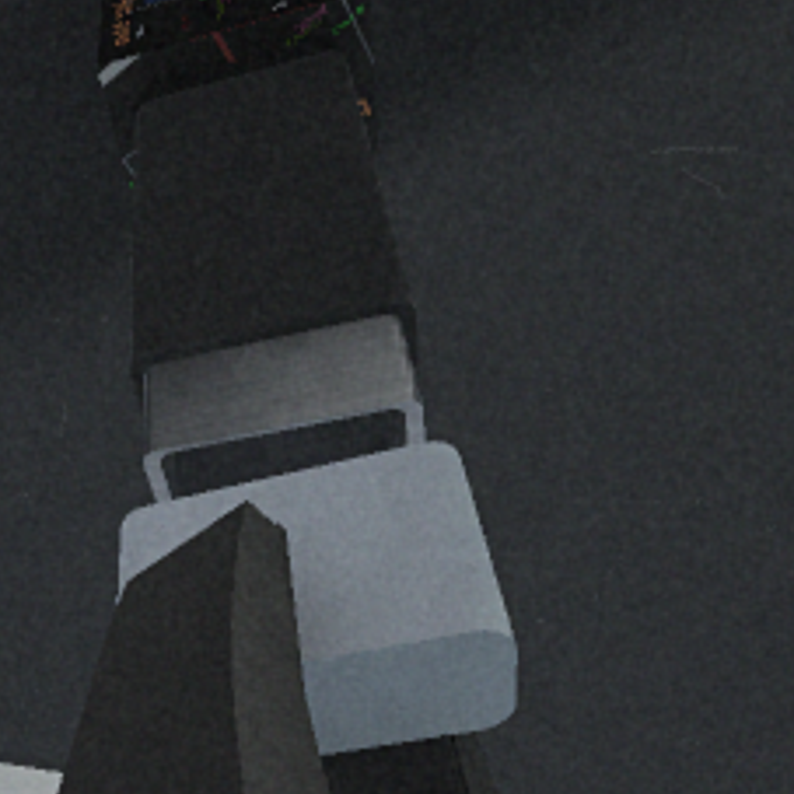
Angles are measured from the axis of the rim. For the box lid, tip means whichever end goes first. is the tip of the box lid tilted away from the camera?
yes
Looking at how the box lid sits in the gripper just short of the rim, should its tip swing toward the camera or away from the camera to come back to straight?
Its tip should swing 2.5° toward the camera.
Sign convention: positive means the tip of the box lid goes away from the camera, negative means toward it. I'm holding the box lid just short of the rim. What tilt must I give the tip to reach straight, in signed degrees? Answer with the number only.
-2.5
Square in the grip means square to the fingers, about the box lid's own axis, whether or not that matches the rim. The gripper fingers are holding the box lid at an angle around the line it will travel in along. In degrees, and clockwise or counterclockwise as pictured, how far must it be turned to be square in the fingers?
26.8 degrees, counterclockwise
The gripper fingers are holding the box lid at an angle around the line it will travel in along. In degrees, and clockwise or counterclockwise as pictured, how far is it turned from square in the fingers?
26.8 degrees, clockwise
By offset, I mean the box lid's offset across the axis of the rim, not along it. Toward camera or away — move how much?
2.5 mm away from the camera.
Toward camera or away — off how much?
2.5 mm toward the camera.
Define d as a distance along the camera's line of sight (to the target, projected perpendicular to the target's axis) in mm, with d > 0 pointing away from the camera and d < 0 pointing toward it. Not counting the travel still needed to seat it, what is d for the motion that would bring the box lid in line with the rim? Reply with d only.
2.5
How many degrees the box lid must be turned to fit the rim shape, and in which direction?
3.0° clockwise
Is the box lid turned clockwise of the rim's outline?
No.
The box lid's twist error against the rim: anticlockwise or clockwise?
The twist error is anticlockwise.
